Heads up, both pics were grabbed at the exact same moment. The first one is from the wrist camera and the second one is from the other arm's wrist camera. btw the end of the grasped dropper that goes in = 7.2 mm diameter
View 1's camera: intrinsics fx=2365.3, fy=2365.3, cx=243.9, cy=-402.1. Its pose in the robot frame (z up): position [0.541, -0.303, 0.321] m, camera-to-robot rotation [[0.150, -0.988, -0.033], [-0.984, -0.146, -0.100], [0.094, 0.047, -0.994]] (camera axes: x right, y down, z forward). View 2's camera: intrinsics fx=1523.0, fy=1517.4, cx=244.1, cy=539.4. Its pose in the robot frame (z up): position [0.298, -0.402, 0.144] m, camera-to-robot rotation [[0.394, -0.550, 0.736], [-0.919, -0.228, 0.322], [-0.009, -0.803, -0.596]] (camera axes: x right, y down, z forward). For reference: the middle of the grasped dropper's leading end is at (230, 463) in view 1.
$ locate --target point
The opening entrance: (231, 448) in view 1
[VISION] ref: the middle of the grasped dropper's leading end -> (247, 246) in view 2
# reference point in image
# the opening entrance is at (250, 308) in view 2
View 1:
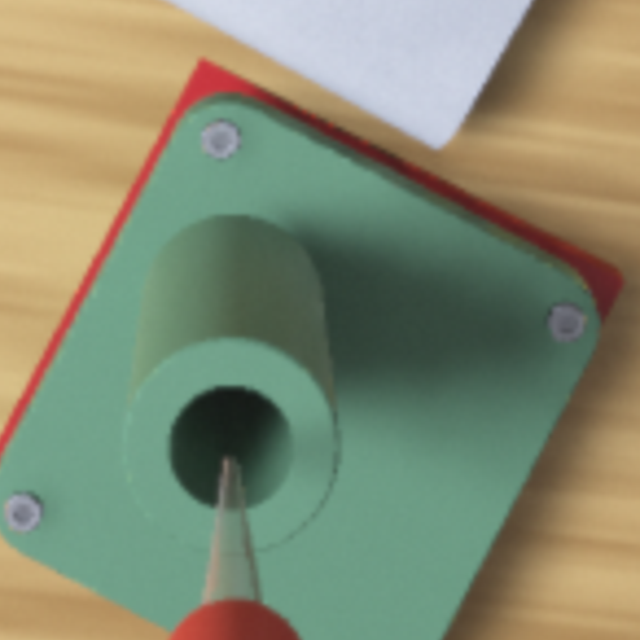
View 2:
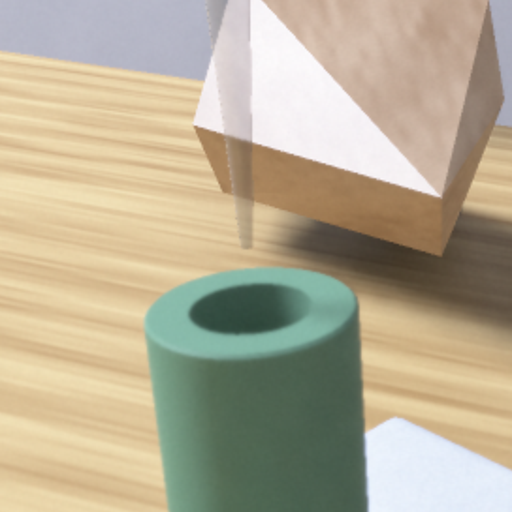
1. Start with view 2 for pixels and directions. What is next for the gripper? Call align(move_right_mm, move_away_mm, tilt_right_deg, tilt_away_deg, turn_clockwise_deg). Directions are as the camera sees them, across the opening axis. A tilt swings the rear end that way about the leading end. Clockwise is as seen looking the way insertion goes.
align(-0.2, -0.8, -1, 0, 0)
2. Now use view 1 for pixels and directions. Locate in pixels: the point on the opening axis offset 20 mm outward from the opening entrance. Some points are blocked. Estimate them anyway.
(230, 517)
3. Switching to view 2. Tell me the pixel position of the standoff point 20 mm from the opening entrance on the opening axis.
(234, 134)
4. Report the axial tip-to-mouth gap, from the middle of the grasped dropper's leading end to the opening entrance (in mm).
7 mm
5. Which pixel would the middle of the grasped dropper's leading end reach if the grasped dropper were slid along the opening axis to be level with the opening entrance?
(252, 305)
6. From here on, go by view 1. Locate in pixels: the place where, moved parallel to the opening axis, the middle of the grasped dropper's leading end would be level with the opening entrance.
(231, 440)
